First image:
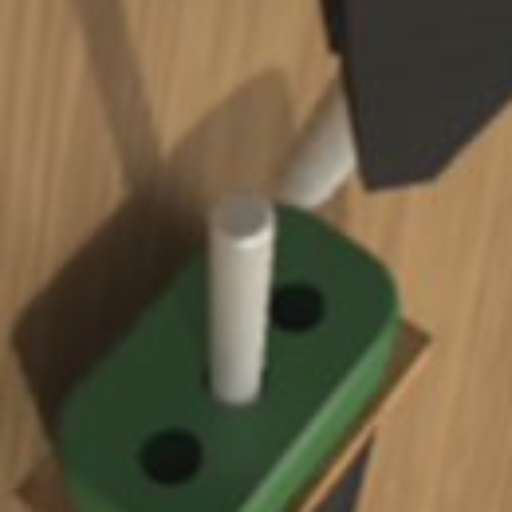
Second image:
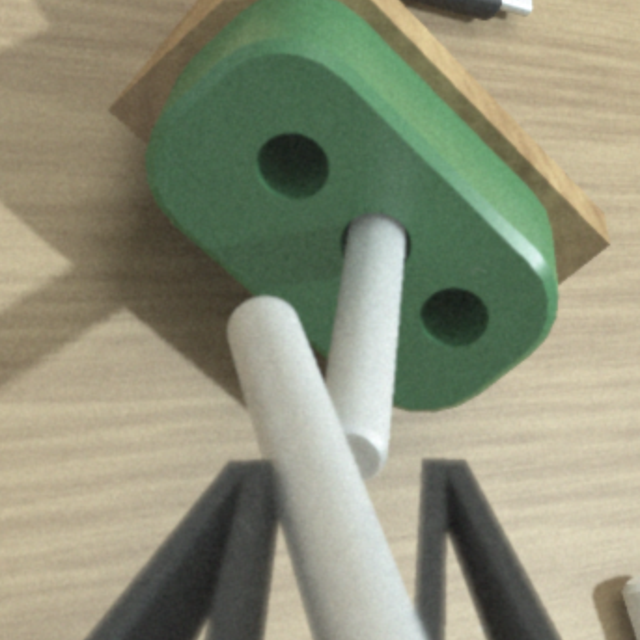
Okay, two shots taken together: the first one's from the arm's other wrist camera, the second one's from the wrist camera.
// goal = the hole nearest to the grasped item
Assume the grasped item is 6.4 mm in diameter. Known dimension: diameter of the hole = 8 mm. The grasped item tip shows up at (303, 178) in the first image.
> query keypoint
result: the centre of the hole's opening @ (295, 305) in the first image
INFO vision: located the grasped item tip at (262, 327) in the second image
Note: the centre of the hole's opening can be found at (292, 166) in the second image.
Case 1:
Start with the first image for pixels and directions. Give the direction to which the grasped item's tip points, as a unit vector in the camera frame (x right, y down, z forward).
[-0.22, 0.14, 0.96]
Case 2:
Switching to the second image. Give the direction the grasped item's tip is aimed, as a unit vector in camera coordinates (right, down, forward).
[-0.28, -0.40, 0.88]
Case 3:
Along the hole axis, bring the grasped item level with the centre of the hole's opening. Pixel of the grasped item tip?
(298, 176)
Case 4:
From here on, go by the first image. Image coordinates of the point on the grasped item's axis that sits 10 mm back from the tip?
(325, 148)
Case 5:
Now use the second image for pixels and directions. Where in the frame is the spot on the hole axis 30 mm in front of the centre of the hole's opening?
(258, 300)
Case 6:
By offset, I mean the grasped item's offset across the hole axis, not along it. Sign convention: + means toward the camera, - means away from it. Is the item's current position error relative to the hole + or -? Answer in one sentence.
The error is -.
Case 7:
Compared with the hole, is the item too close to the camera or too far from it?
Too far
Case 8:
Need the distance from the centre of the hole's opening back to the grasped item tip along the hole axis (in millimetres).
33
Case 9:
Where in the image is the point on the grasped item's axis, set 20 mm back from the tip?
(296, 427)
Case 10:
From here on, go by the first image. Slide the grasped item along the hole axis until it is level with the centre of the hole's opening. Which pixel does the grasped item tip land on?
(287, 311)
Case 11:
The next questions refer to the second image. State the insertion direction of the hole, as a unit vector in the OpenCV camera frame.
[-0.02, -0.51, 0.86]
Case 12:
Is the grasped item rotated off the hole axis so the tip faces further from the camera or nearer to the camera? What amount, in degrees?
10° further
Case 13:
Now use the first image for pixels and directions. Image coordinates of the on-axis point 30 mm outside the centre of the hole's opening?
(311, 186)
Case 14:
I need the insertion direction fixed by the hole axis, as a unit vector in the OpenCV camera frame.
[-0.07, 0.37, 0.93]
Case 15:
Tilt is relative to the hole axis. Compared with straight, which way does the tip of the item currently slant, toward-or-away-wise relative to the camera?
Away from the camera
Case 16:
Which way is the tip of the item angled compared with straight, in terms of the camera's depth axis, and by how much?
Away from the camera, 12°
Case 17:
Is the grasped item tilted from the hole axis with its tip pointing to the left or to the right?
left
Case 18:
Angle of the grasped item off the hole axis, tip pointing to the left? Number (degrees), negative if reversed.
10
